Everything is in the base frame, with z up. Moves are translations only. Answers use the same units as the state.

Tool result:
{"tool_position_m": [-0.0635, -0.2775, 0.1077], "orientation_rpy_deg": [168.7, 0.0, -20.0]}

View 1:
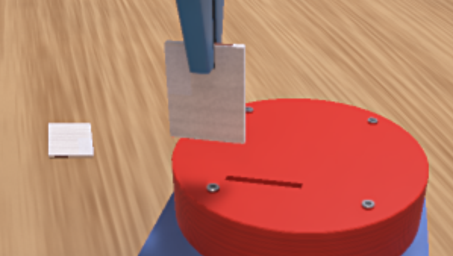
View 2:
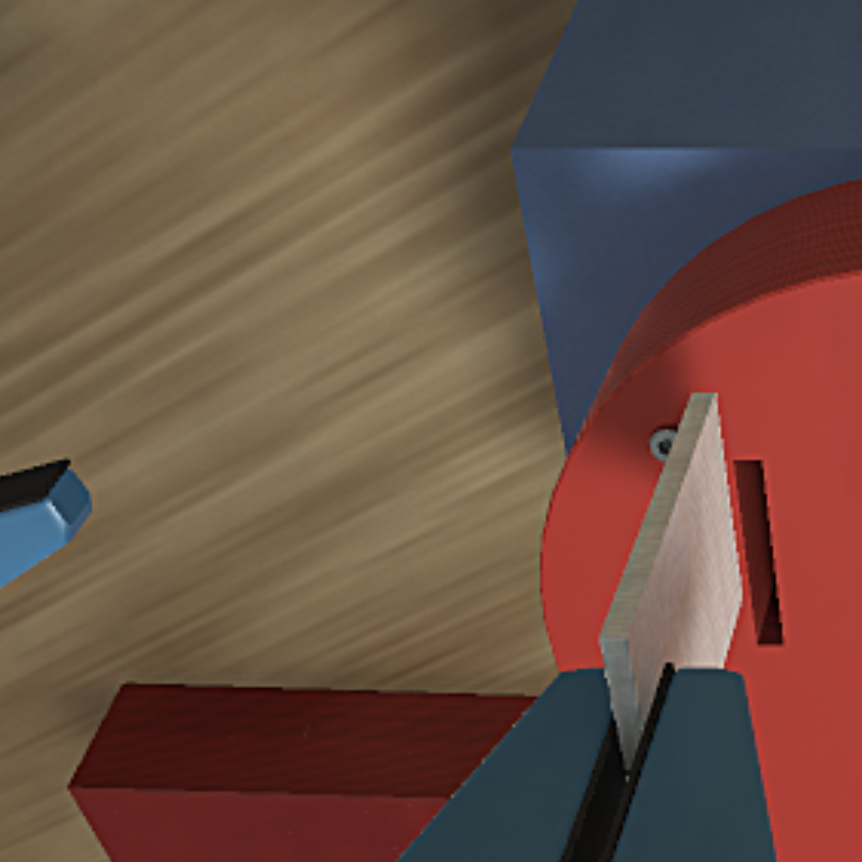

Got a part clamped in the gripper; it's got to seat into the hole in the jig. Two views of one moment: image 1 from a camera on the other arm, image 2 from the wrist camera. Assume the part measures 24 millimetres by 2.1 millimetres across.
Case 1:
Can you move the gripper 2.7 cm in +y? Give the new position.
[-0.0635, -0.2505, 0.1077]
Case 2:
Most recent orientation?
[168.7, 0.0, -20.0]
